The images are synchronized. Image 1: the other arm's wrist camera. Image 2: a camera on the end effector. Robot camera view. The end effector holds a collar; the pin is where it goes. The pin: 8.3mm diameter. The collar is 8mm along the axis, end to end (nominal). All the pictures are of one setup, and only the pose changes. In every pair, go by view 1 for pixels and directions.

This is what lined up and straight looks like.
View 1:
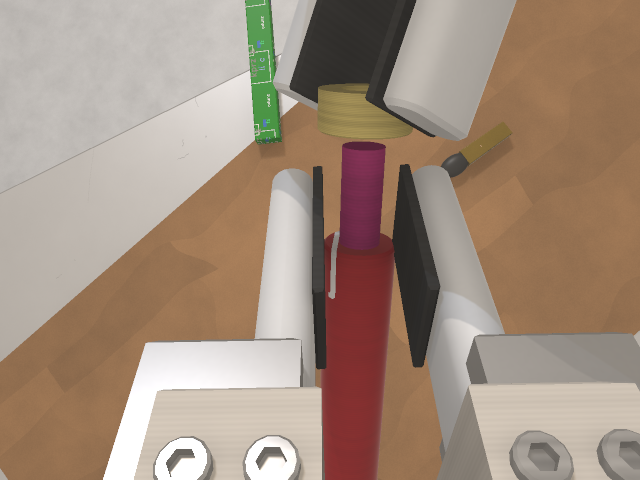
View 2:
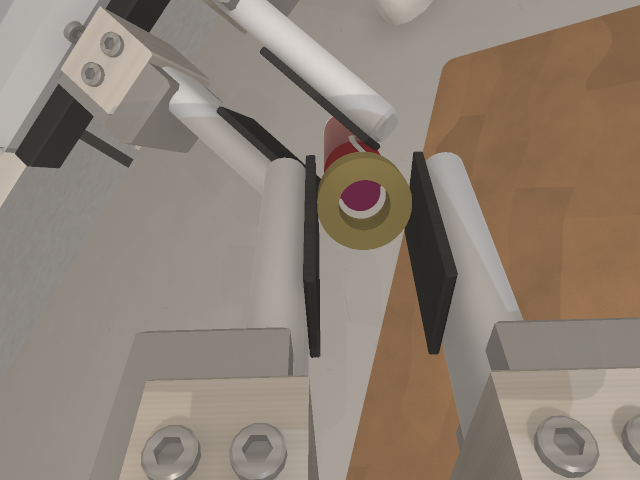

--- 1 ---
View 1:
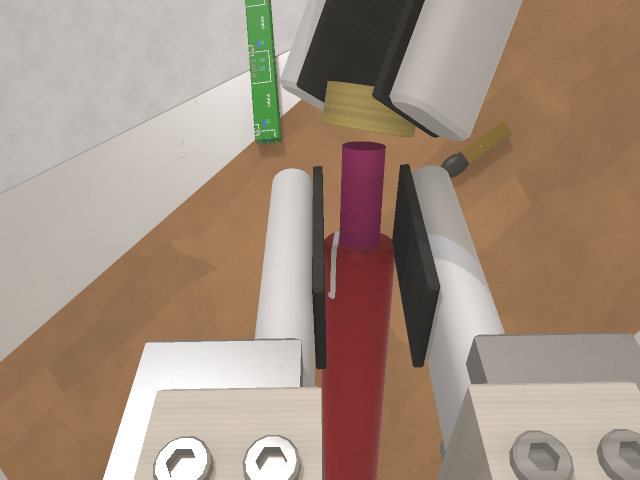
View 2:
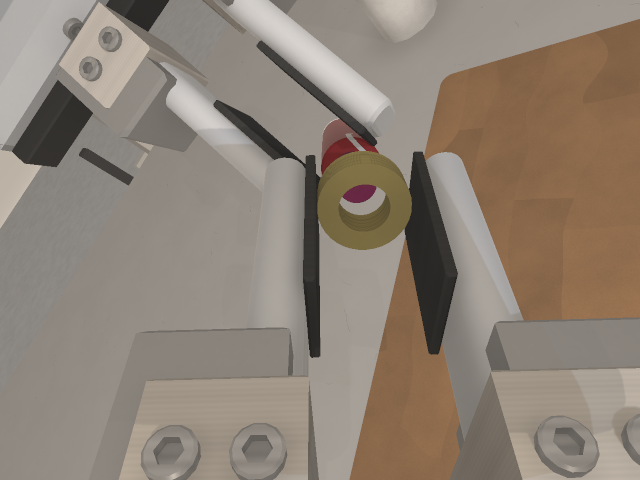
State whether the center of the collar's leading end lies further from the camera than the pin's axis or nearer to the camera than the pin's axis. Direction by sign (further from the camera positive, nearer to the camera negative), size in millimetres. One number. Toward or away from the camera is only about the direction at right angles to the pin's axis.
1.6
